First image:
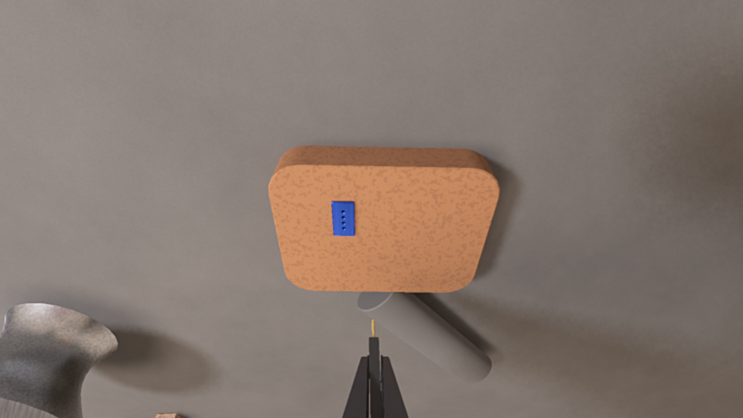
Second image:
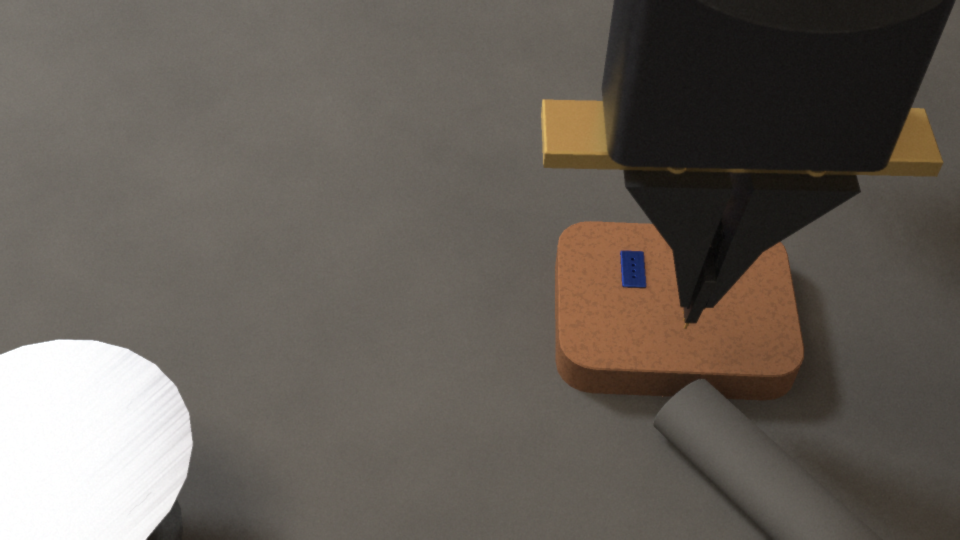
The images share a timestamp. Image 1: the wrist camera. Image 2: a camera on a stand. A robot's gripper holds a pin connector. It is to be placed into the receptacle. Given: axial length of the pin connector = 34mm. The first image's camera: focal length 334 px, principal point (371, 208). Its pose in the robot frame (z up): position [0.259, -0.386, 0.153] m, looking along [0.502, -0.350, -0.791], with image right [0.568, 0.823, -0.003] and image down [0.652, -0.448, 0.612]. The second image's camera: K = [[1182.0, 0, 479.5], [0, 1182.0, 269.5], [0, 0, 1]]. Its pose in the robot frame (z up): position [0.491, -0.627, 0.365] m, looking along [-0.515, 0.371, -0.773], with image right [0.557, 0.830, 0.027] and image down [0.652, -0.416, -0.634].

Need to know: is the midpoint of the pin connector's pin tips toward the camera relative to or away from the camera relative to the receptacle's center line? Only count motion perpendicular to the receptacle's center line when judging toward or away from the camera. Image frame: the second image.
toward
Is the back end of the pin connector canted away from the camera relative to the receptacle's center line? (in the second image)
no
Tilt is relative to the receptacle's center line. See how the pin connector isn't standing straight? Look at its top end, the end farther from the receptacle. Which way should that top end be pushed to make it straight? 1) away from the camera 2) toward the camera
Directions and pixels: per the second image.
1
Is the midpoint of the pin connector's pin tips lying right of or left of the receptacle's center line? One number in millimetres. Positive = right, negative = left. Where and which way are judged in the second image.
19.1
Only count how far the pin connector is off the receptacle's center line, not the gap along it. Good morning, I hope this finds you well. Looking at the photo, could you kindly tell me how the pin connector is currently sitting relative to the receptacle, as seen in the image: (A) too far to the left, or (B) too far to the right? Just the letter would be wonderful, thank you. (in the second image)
B
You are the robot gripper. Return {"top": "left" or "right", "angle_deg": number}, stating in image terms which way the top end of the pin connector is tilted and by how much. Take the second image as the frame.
{"top": "right", "angle_deg": 4}
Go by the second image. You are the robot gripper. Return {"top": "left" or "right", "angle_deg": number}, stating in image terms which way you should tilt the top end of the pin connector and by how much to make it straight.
{"top": "left", "angle_deg": 4}
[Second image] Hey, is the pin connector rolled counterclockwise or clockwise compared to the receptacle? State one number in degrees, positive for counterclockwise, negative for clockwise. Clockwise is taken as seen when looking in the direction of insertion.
2
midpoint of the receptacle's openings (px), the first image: (343, 220)
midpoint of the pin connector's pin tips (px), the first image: (373, 324)
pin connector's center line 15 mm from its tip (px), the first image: (374, 367)
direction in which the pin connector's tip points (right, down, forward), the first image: [-0.02, -0.76, 0.65]
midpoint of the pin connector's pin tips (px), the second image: (684, 316)
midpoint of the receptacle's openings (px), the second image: (633, 267)
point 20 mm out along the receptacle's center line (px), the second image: (641, 228)
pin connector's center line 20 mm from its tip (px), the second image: (698, 286)
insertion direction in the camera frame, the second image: [-0.03, 0.63, 0.77]
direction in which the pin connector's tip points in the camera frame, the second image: [-0.05, 0.46, 0.88]
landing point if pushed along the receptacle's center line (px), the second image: (674, 352)
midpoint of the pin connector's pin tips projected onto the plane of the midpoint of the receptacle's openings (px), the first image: (373, 283)
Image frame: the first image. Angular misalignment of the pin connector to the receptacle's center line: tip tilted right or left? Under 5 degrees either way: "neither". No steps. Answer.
neither
